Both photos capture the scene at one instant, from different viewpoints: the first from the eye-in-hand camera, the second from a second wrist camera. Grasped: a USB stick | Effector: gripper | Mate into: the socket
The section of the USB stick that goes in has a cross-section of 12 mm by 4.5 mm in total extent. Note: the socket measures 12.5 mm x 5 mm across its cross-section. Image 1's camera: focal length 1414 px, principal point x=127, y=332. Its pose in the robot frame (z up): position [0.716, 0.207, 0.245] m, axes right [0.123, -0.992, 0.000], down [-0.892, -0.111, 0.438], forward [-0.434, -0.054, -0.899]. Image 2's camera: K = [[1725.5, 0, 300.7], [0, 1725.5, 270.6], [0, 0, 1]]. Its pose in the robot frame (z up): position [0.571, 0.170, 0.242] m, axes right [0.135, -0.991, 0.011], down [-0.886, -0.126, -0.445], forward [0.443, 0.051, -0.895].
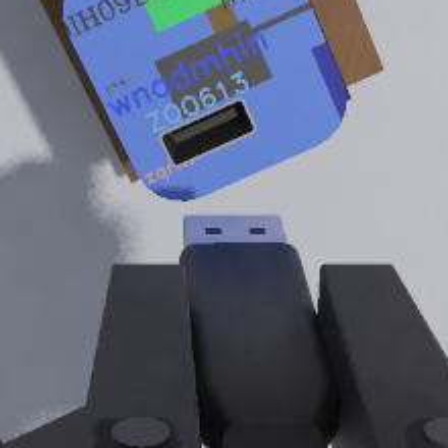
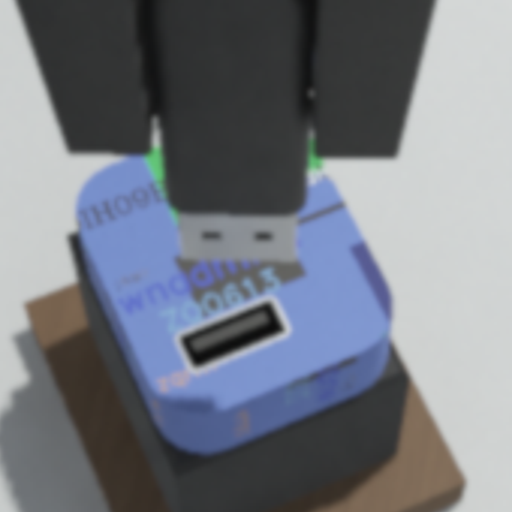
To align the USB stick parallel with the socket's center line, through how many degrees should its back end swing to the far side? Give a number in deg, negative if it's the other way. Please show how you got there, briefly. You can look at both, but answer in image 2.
Tip at x=239, y=242
30 mm back along its center line: x=233, y=87
If it were straight, that would be at x=231, y=87
The difference has a component of 0.2 px to the near side
At about 9.54 px/mm, that's 0.2 / 9.54 = 0.0 mm
Its back end leans asin(0.0 / 30) = 0° that way
So: 0

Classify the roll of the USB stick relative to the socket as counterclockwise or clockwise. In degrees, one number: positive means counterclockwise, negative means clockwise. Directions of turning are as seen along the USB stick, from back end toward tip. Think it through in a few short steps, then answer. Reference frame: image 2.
Across its tip, its midline runs from x=181, y=241 to x=296, y=243
Matched to the socket, that would run from x=186, y=263 to x=291, y=221
So it's rolled about 25° clockwise
So: -25

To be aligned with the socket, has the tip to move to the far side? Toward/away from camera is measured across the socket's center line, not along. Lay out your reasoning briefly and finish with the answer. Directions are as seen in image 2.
Image 2: tip at x=239, y=242, socket at x=232, y=334
Image 1: tip at x=231, y=230, socket at x=207, y=133
Let g be the gap along the axis, d the offset away from image 2's camera, and s the offset to the right in image 2
s ≈ 1.3 mm
In image 2 it looks 9.6 mm out along the axis: 0.41 g + 0.91 d - 0.01 s = 9.6
In image 1 it looks 12.4 mm out along the axis: 0.31 g - 0.94 d + 0.1 s = 12.4
Solving: g = 30.3 mm, d = -3.1 mm
So: yes
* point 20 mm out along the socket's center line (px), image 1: x=215, y=181
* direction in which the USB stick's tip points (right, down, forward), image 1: [0.00, -0.44, 0.90]
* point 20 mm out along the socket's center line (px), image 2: x=228, y=259
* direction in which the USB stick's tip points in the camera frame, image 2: [-0.02, 0.44, 0.90]
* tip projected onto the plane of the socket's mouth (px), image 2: x=244, y=357
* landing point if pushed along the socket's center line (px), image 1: x=217, y=153
